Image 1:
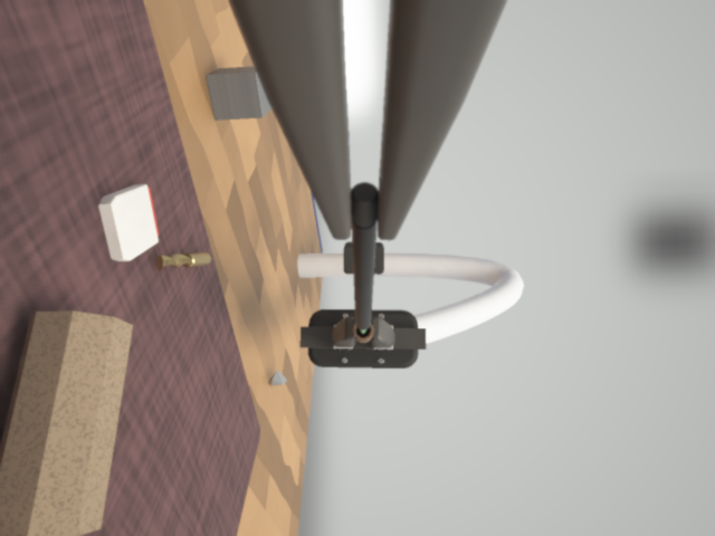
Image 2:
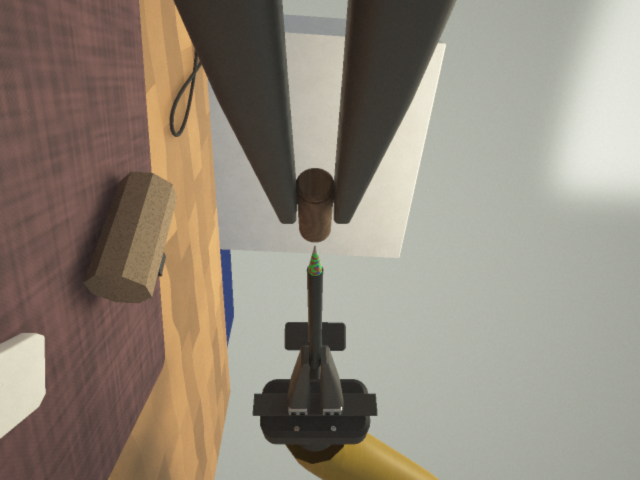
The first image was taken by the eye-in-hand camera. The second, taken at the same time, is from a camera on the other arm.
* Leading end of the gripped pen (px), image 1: (363, 332)
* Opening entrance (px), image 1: (363, 330)
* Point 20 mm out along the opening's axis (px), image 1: (363, 327)
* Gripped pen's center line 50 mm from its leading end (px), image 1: (363, 304)
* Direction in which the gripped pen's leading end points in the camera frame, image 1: [0.02, 0.40, 0.92]
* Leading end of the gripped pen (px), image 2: (315, 246)
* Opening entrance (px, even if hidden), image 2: (315, 228)
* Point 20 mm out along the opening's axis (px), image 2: (315, 247)
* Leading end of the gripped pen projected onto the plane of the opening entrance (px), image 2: (315, 221)
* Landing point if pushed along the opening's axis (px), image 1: (363, 335)
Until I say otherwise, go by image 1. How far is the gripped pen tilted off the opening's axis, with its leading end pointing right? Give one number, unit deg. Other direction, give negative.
0
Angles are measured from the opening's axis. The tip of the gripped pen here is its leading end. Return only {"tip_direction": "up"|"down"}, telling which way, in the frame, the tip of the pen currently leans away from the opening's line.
{"tip_direction": "down"}
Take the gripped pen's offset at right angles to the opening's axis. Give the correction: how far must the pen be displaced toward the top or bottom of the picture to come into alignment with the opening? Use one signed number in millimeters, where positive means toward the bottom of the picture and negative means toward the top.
-3 mm
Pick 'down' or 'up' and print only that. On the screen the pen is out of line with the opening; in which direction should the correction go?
up
